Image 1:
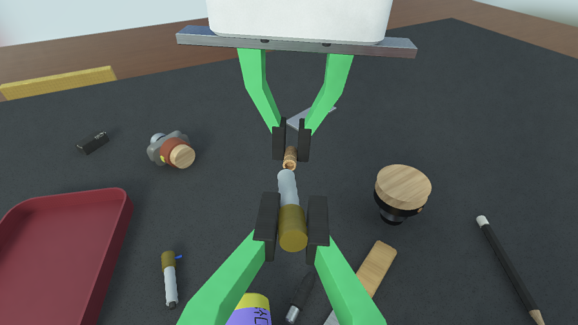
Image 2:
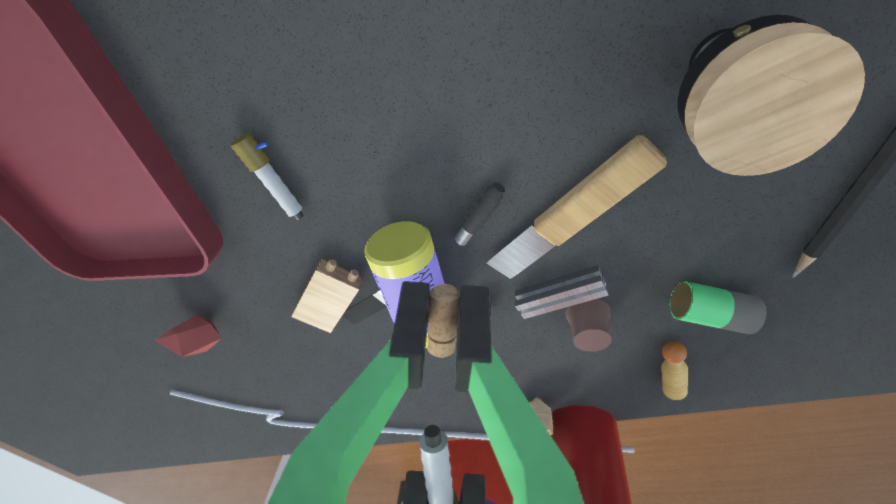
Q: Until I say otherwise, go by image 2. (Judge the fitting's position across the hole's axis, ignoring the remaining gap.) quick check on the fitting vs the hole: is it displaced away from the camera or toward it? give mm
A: toward the camera, 11.4 mm
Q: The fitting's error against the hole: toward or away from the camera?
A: Toward
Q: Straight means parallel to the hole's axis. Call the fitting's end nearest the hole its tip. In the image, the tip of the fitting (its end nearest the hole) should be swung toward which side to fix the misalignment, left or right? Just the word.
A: right
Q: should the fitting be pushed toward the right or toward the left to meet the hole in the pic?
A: toward the right
